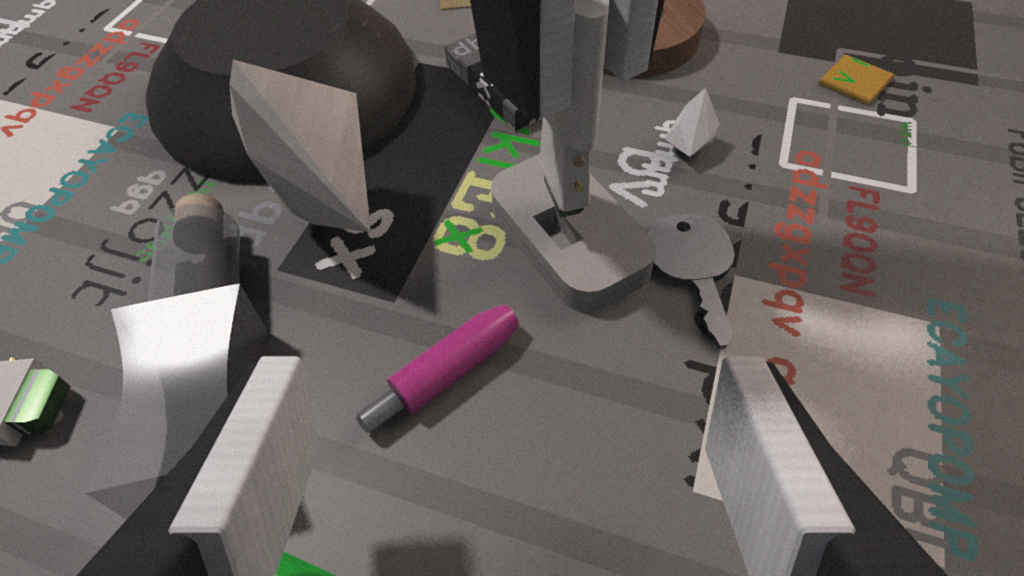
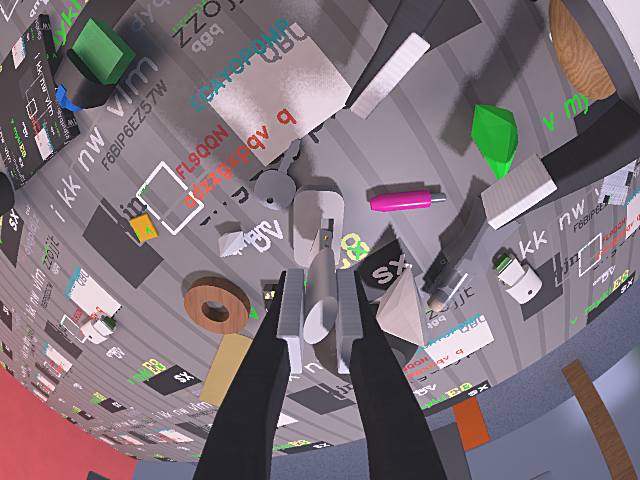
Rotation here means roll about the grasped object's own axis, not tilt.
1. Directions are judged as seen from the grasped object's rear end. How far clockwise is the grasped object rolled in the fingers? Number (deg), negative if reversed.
+17.3
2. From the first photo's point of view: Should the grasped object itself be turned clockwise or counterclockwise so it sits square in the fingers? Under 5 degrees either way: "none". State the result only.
counterclockwise
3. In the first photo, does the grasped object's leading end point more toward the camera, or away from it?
away
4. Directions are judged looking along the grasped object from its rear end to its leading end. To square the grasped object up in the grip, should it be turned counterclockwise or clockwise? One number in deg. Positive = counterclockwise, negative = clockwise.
+17.3
